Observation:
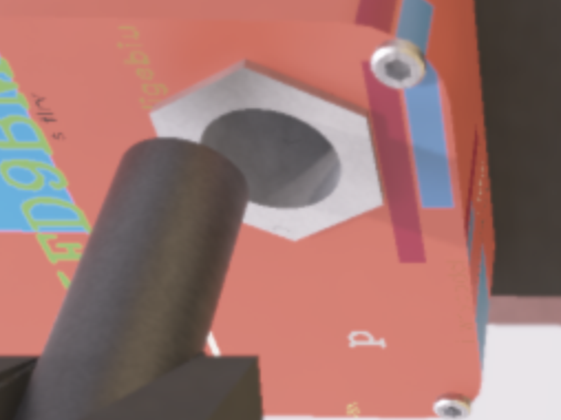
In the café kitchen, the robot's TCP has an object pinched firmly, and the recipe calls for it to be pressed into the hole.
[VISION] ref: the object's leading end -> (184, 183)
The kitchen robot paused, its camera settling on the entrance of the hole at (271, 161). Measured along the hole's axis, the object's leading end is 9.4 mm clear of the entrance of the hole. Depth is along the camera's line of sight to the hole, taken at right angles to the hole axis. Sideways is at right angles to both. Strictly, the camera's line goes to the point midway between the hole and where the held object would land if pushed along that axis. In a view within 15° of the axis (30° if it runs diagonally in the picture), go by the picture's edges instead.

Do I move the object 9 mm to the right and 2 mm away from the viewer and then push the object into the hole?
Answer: Yes. It's already straight, so go ahead.

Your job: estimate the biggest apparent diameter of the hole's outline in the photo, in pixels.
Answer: 146

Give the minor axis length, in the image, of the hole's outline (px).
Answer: 95

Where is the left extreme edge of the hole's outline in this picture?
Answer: (200, 138)

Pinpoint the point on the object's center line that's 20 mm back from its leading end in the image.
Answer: (140, 311)

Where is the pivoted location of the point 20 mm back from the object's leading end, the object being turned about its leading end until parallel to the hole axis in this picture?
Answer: (141, 311)

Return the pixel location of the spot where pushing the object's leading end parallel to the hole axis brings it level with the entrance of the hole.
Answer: (202, 131)
